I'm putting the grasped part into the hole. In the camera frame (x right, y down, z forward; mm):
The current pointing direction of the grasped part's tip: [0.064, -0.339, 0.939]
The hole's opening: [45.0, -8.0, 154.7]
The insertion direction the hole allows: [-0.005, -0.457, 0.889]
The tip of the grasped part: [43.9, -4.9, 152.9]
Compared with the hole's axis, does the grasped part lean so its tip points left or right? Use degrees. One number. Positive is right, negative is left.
4
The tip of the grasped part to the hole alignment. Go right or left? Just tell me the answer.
right
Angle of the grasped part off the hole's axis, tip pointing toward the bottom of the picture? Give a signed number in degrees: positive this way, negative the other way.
7
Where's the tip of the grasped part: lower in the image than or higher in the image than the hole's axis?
lower
